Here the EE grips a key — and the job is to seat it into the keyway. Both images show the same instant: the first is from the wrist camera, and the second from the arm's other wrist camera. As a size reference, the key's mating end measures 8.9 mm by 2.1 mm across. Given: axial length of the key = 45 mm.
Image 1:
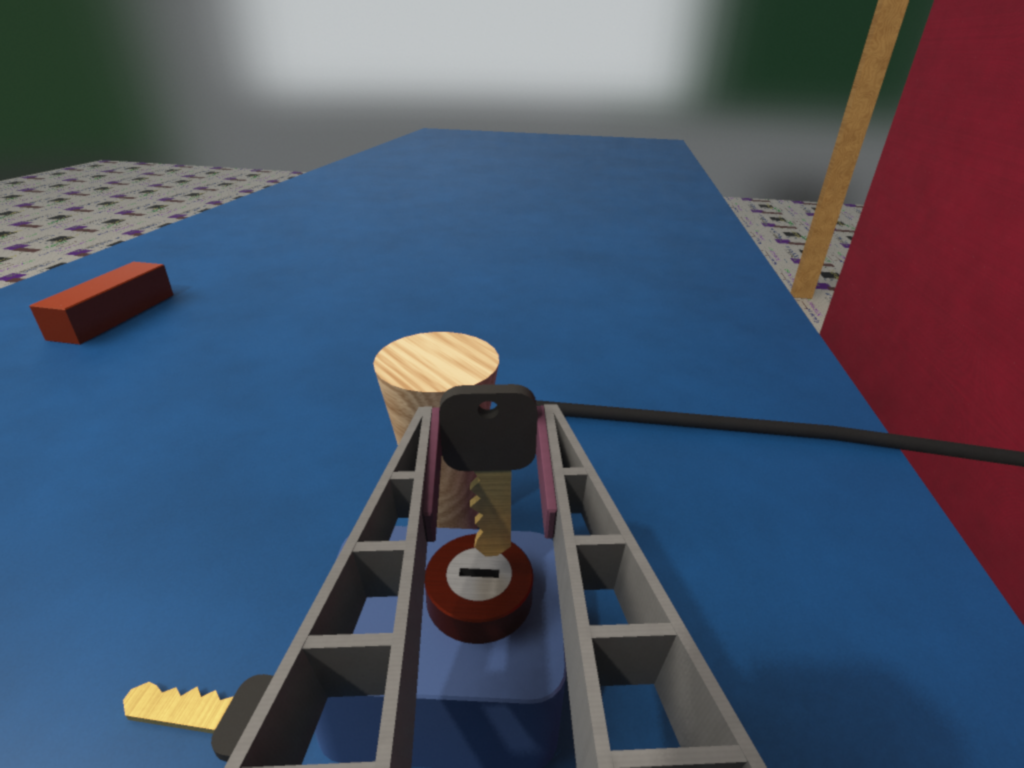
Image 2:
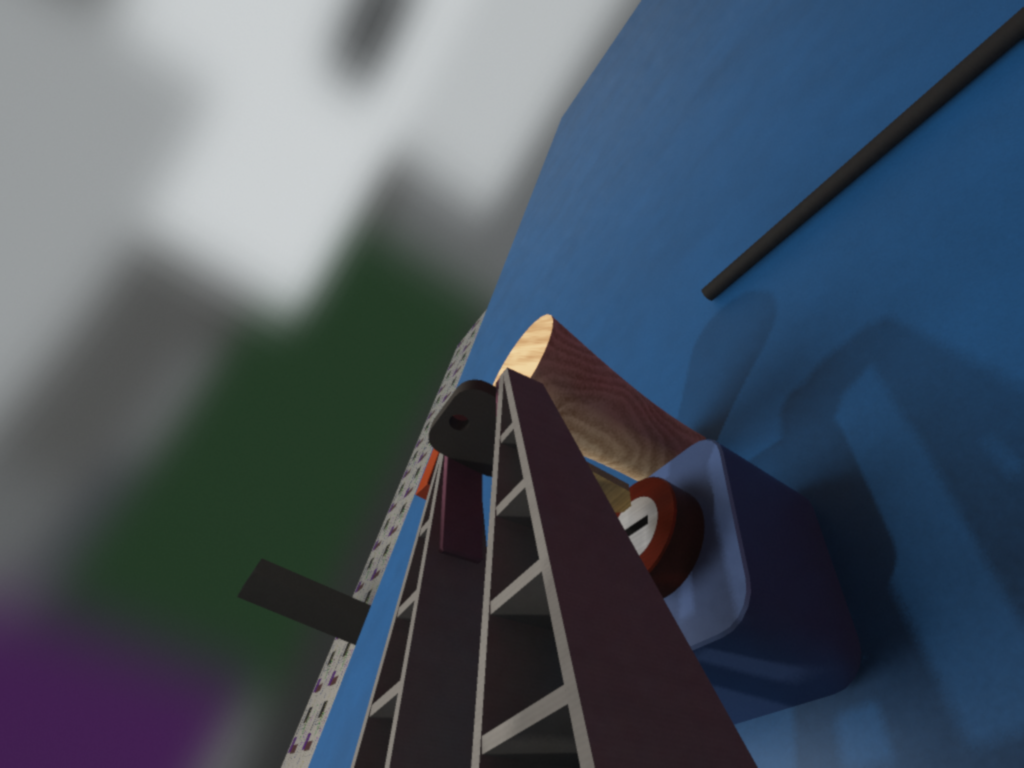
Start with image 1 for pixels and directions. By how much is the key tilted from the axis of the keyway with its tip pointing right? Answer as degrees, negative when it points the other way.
1

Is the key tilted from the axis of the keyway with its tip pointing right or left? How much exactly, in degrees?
1 deg right

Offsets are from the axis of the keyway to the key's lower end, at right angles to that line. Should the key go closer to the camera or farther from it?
Closer

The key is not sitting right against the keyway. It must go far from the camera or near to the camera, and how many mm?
Near to the camera, by 2 mm.
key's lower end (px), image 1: (491,552)
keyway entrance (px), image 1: (479,573)
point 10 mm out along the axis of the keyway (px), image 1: (478,542)
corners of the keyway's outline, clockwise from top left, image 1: (459,568), (499,569), (498,578), (458,576)
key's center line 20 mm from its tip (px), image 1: (489,487)
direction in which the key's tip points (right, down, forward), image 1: [-0.01, 0.85, 0.53]
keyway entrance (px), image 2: (633,528)
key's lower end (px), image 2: (626,505)
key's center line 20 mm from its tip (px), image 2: (549,464)
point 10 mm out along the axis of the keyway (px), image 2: (596,508)
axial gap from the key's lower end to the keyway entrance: 4 mm
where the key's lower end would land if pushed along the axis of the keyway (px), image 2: (641,513)
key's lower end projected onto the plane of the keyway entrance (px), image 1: (491,564)

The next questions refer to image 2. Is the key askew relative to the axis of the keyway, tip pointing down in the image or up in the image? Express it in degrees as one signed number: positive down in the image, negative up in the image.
-1
